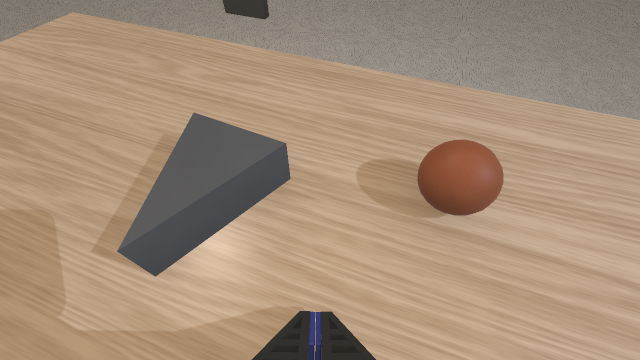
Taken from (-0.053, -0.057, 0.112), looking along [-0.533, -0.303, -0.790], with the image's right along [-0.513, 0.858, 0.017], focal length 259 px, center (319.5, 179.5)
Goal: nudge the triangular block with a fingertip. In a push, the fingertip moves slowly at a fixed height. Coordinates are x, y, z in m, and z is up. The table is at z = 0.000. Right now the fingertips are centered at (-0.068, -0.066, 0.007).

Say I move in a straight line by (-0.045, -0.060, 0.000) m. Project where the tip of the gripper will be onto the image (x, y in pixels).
(262, 171)

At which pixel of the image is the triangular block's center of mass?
(215, 177)

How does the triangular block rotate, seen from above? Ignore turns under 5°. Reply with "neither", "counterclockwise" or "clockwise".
counterclockwise
